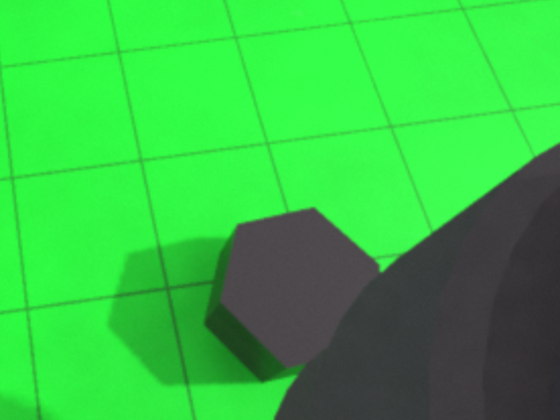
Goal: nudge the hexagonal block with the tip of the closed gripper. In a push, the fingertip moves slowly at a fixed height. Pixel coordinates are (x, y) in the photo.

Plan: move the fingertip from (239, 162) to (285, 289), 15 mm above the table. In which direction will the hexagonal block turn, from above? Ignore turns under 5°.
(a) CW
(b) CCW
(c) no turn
c

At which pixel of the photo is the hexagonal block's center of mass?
(287, 296)

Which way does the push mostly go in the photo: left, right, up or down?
down
